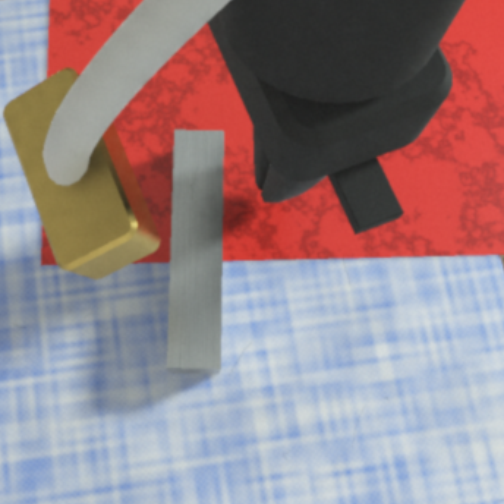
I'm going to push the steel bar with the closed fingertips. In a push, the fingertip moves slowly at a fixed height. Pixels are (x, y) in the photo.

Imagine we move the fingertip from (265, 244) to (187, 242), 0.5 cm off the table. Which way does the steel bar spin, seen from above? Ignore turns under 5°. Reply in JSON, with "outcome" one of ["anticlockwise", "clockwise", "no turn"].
{"outcome": "anticlockwise"}
